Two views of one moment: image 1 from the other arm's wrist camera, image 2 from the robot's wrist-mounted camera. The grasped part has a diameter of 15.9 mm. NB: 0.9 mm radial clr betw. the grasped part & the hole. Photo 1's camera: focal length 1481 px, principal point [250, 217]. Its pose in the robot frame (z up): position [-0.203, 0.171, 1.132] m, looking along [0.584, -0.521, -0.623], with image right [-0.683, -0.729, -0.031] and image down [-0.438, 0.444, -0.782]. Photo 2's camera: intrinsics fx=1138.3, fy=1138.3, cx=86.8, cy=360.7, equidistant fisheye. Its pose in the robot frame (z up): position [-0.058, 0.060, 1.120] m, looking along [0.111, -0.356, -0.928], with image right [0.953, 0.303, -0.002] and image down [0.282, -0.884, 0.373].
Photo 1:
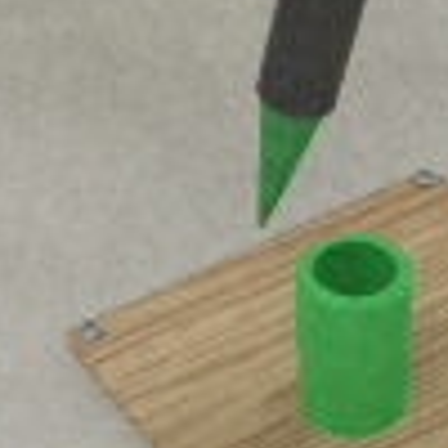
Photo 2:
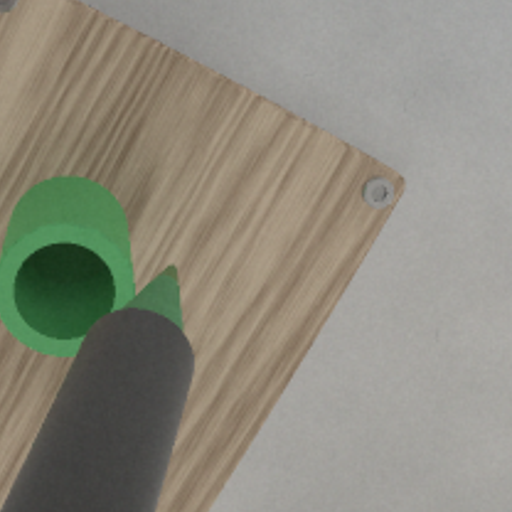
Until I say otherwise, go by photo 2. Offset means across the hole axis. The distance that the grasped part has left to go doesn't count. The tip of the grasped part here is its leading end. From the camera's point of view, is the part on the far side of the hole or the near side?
The near side
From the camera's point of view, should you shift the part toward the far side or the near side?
The far side
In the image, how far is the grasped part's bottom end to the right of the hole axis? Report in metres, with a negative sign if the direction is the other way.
0.0184
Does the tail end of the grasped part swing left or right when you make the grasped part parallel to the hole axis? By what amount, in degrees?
12 deg right
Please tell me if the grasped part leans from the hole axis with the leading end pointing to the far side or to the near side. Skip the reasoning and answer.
near side
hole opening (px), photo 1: [354, 268]
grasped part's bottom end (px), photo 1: [261, 226]
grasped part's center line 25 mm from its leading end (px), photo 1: [286, 129]
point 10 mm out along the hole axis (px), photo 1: [355, 231]
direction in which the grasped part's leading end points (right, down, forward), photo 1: [-0.19, 0.75, 0.63]
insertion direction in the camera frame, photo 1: [0.03, 0.78, 0.62]
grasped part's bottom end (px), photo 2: [172, 268]
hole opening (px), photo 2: [64, 291]
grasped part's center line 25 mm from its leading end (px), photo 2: [147, 334]
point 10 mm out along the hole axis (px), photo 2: [63, 310]
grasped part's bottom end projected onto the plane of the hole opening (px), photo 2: [168, 251]
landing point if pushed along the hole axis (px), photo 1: [262, 263]
